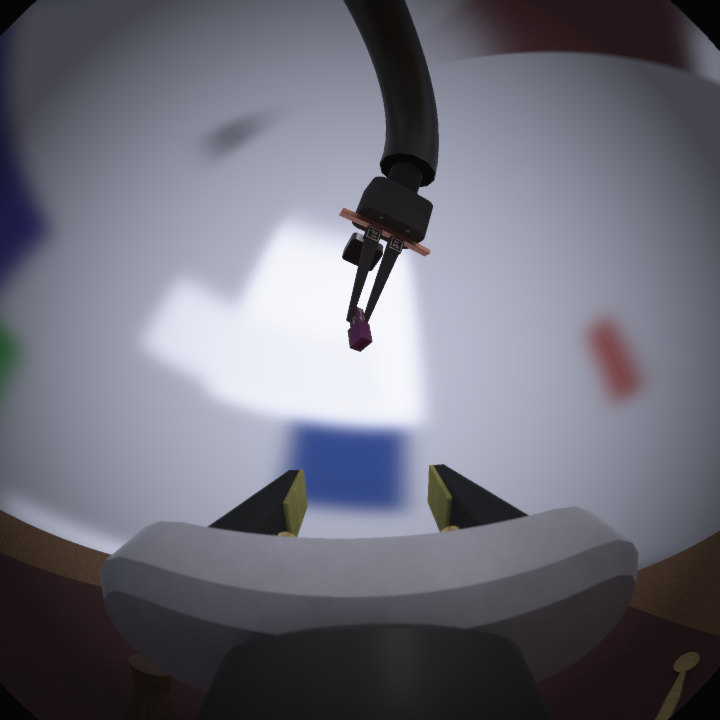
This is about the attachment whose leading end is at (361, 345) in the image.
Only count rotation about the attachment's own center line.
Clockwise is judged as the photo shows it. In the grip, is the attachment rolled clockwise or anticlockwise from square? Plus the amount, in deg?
11.9° clockwise
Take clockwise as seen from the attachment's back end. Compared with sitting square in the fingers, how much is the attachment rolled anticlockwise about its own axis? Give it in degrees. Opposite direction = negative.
11.9
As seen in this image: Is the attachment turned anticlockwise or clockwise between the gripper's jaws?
Clockwise
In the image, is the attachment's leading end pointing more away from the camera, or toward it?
Toward
